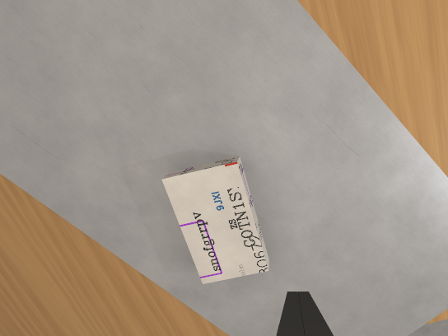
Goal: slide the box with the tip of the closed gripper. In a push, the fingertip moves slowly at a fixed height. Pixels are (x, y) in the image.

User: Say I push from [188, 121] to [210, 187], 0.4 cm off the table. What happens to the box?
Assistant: It slides along with almost no turn.
